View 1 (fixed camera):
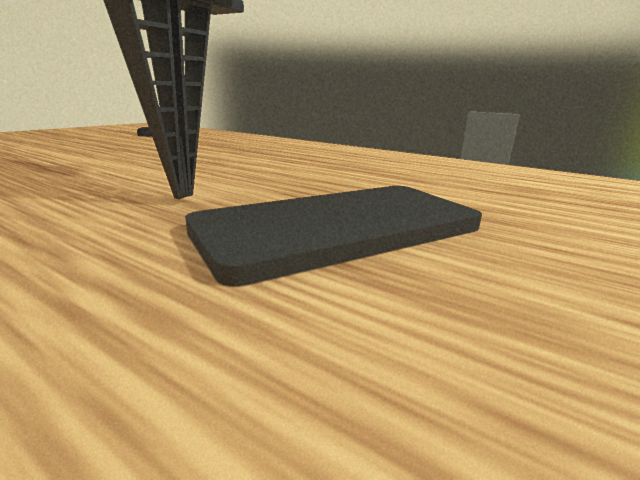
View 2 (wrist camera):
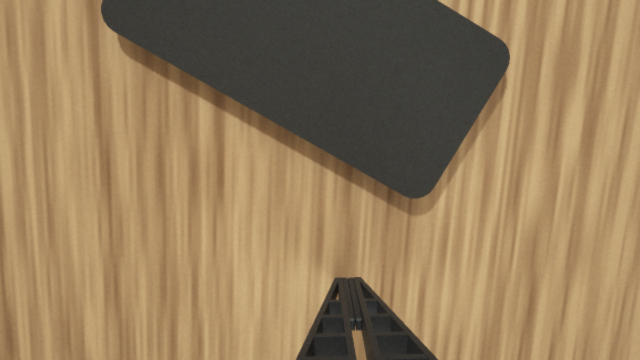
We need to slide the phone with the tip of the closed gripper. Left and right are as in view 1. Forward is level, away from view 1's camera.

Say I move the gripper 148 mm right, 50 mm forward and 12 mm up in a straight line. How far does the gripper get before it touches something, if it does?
All the way
